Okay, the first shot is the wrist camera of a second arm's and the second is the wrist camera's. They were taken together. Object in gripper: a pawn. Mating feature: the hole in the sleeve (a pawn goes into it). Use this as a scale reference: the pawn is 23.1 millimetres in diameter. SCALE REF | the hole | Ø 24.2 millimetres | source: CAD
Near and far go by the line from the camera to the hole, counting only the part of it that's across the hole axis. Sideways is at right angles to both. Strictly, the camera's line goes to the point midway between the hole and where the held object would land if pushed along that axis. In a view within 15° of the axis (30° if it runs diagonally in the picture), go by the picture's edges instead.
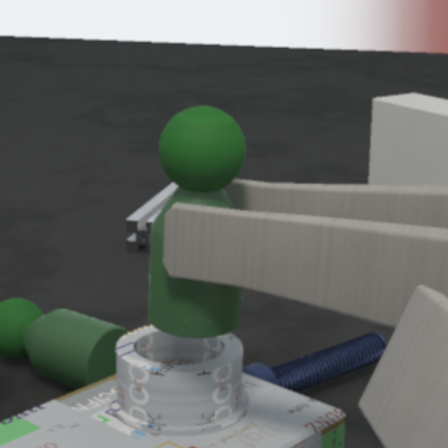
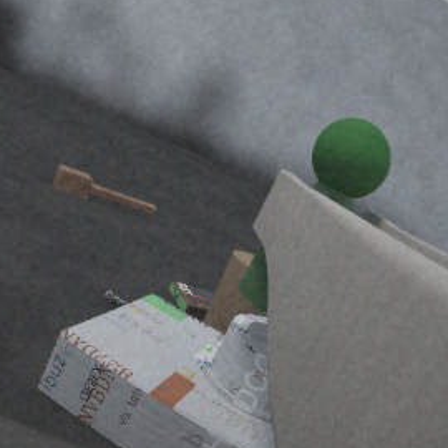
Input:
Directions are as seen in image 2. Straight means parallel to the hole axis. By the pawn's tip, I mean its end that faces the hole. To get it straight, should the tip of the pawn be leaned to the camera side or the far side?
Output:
Lean it 2° to the camera side.
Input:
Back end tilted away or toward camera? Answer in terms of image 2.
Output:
toward
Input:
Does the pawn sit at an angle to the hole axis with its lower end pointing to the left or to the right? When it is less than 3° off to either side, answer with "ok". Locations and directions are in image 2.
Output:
ok
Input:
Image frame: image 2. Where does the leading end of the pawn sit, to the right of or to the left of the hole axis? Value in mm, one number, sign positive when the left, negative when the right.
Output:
7.2
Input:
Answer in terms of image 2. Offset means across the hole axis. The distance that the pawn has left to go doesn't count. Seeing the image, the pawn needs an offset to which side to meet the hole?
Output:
The right
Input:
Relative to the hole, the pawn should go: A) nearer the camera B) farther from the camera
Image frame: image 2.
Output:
B
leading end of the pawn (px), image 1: [193, 320]
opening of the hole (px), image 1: [179, 346]
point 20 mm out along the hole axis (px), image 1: [179, 274]
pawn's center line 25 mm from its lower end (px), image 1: [198, 225]
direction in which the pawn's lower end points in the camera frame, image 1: [-0.03, 0.95, 0.31]
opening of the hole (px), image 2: [284, 343]
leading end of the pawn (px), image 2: [276, 305]
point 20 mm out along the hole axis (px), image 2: [315, 284]
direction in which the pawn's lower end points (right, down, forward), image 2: [-0.41, 0.90, 0.14]
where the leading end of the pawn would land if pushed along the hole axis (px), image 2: [256, 342]
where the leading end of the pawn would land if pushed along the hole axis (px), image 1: [193, 365]
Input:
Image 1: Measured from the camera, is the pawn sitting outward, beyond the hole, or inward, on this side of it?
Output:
Inward
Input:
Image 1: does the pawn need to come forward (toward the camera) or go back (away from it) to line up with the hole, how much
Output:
back, 12.6 mm
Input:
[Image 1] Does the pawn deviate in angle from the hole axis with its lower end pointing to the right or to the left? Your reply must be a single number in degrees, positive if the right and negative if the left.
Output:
-2
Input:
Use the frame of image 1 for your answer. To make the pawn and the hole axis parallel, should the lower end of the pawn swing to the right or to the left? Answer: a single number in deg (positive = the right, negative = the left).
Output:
2
